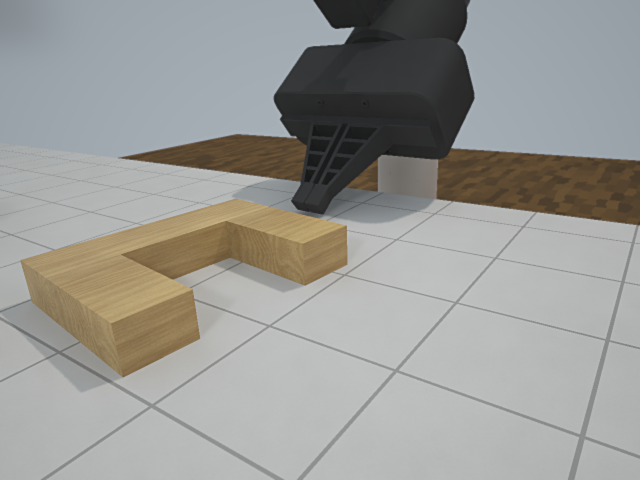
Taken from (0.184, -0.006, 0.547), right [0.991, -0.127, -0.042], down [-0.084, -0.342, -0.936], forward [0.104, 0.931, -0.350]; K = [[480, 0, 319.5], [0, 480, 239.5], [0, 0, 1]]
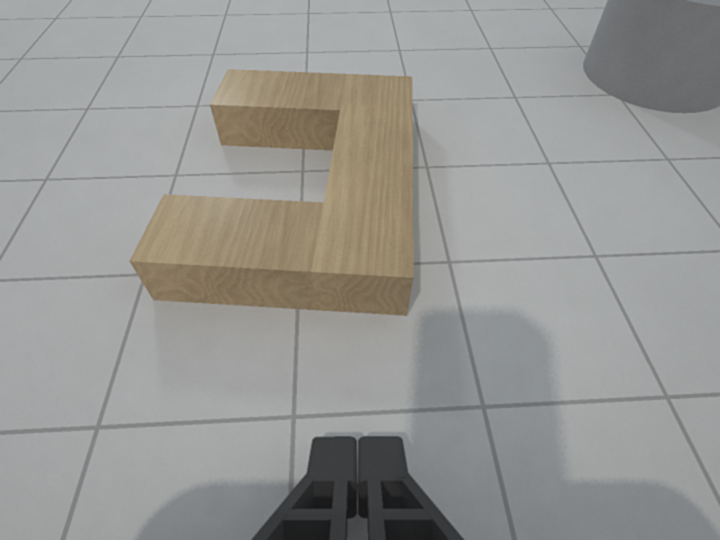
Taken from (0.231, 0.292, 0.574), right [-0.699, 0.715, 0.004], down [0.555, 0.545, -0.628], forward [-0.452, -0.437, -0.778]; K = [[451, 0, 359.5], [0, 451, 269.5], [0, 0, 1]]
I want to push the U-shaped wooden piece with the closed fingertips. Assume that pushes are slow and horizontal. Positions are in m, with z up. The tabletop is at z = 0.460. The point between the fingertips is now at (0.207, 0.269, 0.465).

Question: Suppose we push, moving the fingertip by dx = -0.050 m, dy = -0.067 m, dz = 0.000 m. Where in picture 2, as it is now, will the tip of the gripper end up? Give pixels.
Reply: (321, 209)

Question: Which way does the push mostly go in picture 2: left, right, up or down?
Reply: up

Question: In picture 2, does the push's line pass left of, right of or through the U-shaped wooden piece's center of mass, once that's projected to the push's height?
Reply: Through it

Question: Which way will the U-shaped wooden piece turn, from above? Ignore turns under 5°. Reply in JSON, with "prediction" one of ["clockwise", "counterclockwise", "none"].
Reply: {"prediction": "none"}

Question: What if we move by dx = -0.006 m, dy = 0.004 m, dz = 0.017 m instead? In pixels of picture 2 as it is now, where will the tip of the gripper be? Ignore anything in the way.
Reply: (390, 420)
